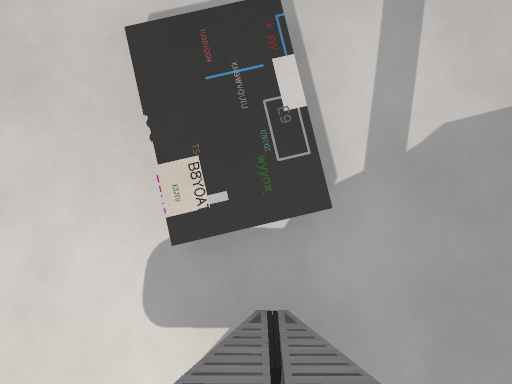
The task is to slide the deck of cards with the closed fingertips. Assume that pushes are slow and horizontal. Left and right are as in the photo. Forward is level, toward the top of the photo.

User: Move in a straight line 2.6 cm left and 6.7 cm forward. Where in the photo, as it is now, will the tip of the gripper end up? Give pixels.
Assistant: (211, 165)

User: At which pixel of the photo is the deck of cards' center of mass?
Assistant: (228, 122)

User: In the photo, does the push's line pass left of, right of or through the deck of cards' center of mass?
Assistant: Left of it

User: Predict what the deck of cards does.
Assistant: It slides, and turns clockwise by about 15° (seen from above).
